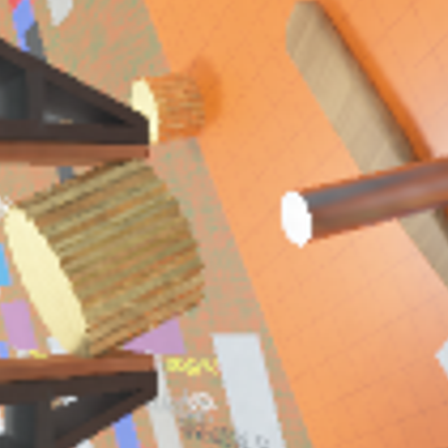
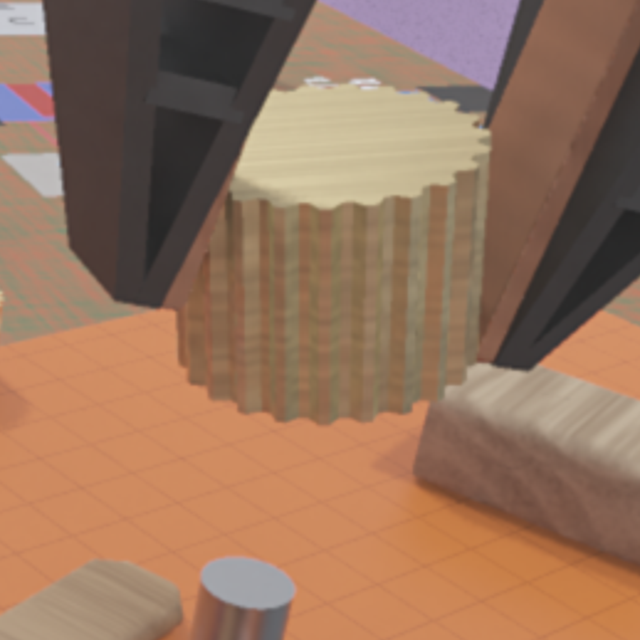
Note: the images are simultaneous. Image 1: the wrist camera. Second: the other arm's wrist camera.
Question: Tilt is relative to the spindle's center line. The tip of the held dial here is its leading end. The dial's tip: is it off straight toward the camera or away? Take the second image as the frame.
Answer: Away, by 6°.
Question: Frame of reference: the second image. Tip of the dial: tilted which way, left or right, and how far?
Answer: 10° to the right
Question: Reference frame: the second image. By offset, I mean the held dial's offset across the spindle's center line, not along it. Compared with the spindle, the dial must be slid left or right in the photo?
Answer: Left
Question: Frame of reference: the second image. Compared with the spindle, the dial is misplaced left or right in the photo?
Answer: Right
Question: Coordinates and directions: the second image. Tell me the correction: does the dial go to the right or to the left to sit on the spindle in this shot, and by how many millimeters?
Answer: To the left, 1.8 millimeters
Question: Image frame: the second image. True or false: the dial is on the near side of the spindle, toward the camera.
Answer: False
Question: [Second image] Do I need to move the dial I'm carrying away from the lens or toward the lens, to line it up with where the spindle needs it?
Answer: I need to move it toward the lens.
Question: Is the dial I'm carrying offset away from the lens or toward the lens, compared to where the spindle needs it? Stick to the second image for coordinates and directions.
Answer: It's offset away from the lens.
